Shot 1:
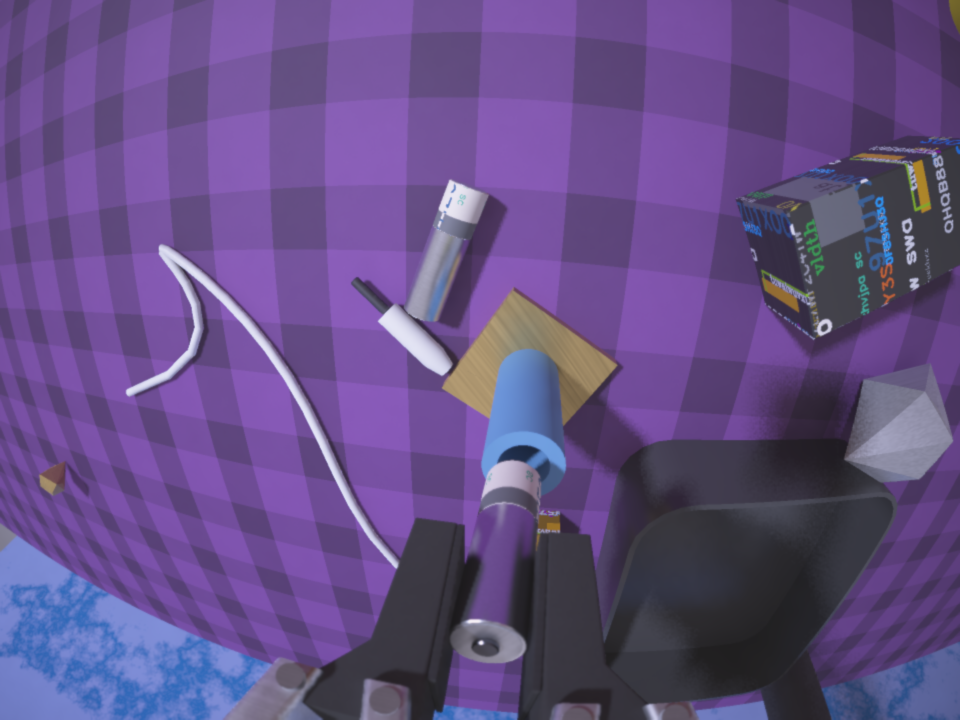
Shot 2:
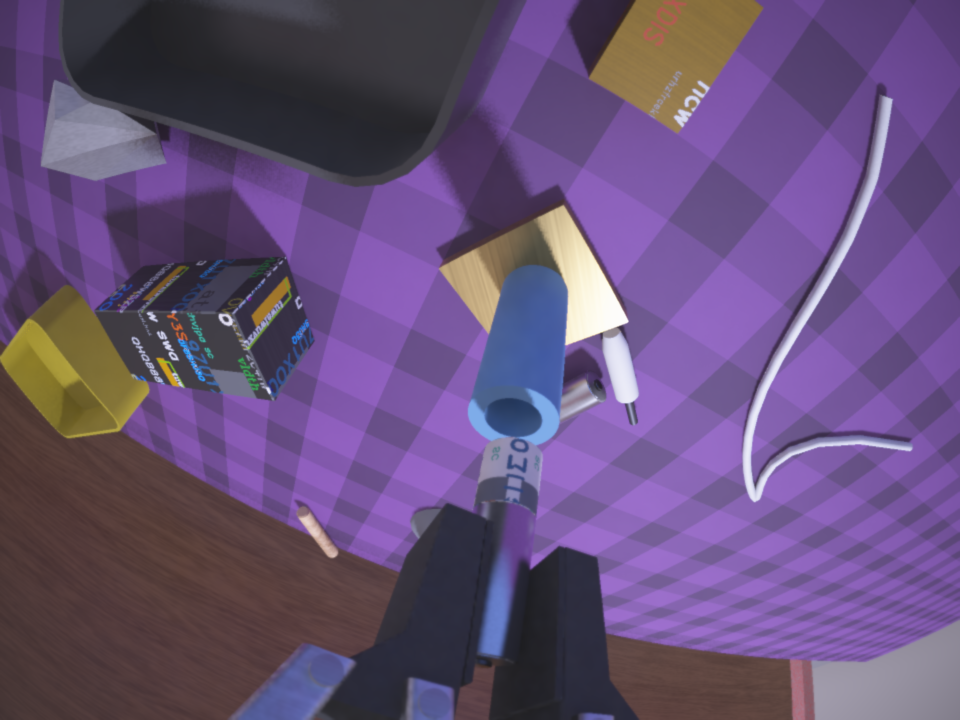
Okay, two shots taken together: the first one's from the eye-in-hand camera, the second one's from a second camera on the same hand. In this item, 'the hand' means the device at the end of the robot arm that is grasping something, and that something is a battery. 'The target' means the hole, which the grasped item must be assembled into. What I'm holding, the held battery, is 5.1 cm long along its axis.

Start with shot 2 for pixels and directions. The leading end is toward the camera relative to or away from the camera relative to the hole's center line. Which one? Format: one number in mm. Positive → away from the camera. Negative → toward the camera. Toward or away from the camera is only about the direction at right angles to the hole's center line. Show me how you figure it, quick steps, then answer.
Shot 2: leading end at [513, 453], hole at [513, 418]
Shot 1: leading end at [513, 482], hole at [523, 466]
Let g be the gap along the axis, d the offset away from shot 2's camera, and s the offset to the right in shot 2
s ≈ 1.6 mm
In shot 2 it looks 8.4 mm out along the axis: 0.76 g + 0.66 d - 0.01 s = 8.4
In shot 1 it looks 4.2 mm out along the axis: 0.6 g - 0.76 d + 0.26 s = 4.2
Solving: g = 9.1 mm, d = 2.2 mm
So: 2.2

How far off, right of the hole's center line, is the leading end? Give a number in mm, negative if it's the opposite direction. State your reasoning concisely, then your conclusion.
Leading end at [513, 453], hole at [513, 418]
Gap along the axis ≈ 9.1 mm
Pushed straight in, it lands at [518, 425]
Its miss has a component of 6.4 px right
Scale that way ≈ 3.92 px/mm
Offset = 6.4 / 3.92 = 1.6 mm
So: 1.6

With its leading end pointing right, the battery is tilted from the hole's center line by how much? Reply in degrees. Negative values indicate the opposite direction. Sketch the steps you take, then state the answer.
Leading end at [513, 453]
50 mm back along its center line: [480, 659]
If it were straight, that would be at [473, 656]
The difference has a component of 6.9 px right
At about 5.28 px/mm, that's 6.9 / 5.28 = 1.3 mm
Its rear end leans asin(1.3 / 50) = 1° that way, so its leading end points left
So: -1

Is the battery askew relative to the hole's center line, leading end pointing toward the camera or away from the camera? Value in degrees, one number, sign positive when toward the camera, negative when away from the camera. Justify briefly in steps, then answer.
If it were straight, the battery would be seen about 53° from end-on
It's seen about 56° from end-on
Its rear end leans 56 - 53 = 3° away from the camera, so its leading end points toward the camera
So: 3

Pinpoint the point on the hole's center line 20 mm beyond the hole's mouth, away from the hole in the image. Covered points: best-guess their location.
[500, 484]

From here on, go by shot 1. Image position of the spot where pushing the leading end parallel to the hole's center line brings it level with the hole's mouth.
[515, 461]
